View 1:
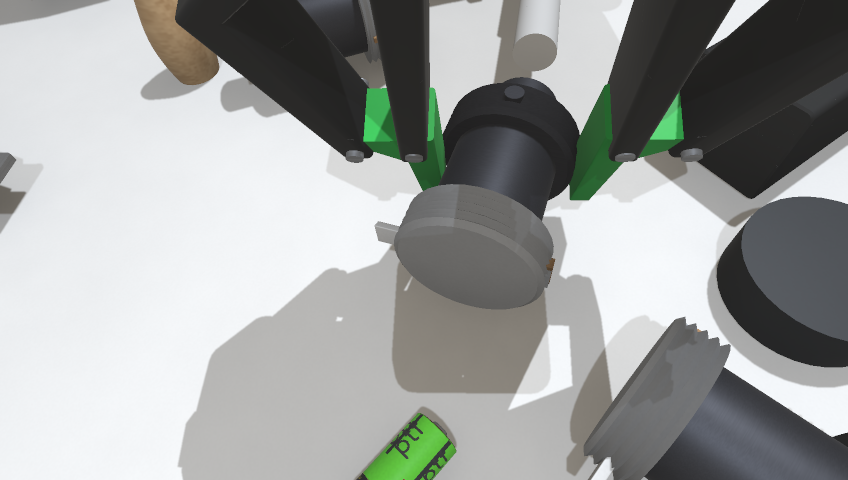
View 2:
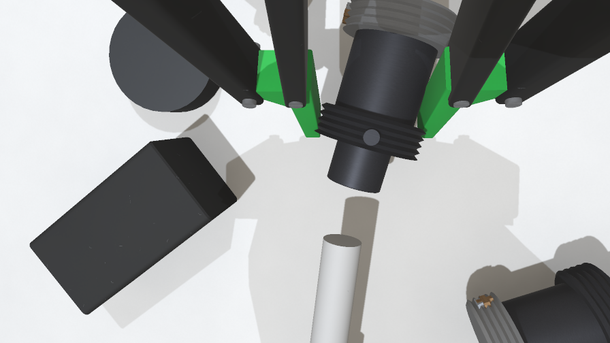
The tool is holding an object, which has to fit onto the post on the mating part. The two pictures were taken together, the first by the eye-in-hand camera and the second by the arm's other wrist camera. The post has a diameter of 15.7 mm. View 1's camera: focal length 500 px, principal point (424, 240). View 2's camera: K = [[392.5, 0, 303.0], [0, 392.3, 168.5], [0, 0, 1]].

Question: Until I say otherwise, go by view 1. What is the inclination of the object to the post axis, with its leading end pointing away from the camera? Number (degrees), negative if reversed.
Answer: 1
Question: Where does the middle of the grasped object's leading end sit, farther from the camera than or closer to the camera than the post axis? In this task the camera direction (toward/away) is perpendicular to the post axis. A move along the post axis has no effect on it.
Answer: farther
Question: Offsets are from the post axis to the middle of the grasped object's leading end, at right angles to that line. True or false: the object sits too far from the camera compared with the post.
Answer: True
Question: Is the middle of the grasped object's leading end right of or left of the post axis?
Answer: left
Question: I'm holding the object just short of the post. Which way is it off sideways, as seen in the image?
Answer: Left.
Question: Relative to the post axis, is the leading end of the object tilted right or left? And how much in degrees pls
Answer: 9 degrees right
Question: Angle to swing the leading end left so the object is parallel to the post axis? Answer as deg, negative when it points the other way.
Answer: 9
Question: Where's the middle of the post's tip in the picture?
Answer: (534, 53)
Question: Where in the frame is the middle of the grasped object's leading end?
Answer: (524, 104)
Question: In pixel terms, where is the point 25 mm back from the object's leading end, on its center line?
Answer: (506, 155)
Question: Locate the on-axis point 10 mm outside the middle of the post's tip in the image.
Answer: (532, 71)
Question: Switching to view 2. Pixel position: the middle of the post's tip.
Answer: (342, 240)
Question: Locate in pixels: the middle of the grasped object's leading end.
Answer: (353, 183)
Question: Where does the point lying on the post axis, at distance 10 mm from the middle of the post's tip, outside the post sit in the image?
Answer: (345, 216)
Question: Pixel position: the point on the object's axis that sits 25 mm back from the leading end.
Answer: (371, 124)
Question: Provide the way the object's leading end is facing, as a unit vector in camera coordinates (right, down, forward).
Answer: [-0.26, 0.95, 0.17]
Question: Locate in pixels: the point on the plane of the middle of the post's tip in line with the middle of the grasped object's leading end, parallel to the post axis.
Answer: (345, 238)
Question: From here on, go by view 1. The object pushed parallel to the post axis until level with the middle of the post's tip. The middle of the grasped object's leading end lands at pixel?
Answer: (529, 61)
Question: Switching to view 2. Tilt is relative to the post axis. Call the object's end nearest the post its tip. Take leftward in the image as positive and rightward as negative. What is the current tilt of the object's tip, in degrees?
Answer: 9°
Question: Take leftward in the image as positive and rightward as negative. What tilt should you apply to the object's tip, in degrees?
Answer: -9°
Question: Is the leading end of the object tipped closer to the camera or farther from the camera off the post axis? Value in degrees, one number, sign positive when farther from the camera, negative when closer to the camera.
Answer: 1
